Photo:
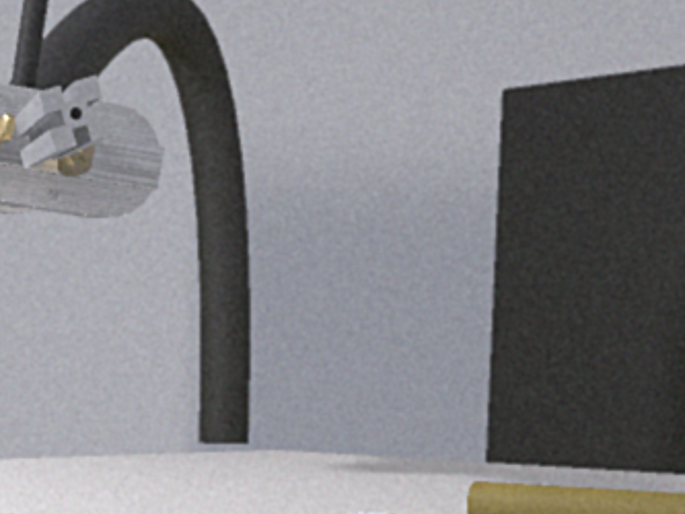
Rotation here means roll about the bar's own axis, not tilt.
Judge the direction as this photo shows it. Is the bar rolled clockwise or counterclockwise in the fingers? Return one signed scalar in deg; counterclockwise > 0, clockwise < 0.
25
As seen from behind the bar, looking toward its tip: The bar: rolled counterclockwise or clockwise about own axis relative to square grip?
Clockwise
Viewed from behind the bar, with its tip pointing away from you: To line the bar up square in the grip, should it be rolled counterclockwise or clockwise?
Counterclockwise
